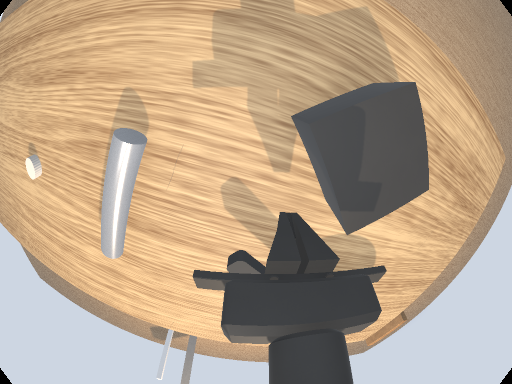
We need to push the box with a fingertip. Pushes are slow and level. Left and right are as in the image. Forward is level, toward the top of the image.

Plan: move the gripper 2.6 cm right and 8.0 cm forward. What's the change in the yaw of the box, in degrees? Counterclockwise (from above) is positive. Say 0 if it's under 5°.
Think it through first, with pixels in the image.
The push goes from (287, 216) to (328, 123).
In the image, it goes mostly up.
The center of mass is at (366, 151).
The push's line passes left of the center of mass.
Pushing up, left of the center of mass, turns it clockwise.
Answer: -29
